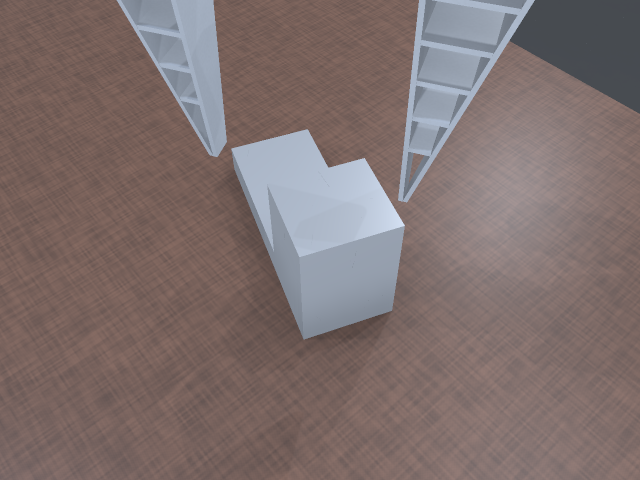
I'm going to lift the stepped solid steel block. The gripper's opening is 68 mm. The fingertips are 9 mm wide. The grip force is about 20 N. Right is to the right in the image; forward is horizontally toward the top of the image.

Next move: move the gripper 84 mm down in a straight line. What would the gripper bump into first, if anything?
Nothing
